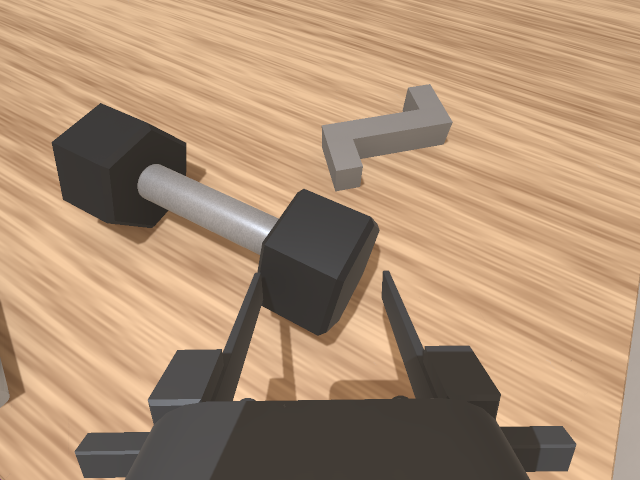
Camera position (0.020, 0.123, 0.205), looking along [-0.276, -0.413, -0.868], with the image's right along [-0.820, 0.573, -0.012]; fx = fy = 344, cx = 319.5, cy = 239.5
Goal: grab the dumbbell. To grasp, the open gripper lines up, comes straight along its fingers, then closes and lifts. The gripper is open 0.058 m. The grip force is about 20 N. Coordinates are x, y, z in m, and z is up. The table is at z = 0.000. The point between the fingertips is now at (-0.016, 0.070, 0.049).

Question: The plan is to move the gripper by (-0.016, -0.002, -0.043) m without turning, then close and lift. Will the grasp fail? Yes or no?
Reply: Yes
